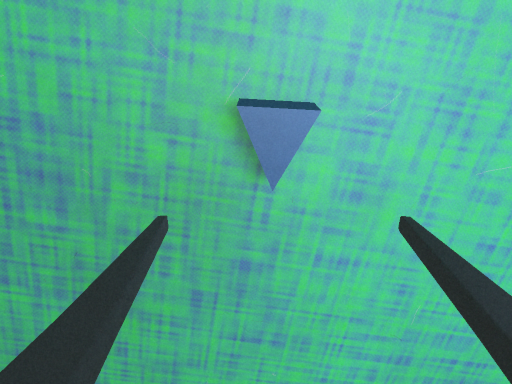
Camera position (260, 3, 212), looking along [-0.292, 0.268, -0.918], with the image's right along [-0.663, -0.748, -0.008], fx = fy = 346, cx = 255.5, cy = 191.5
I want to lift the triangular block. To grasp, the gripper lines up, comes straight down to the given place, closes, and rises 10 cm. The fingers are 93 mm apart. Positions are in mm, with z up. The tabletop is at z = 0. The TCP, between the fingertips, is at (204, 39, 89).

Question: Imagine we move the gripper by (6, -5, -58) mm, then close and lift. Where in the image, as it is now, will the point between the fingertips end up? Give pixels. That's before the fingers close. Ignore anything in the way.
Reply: (275, 159)

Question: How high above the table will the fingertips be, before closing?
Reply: 32 mm

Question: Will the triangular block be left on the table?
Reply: Yes
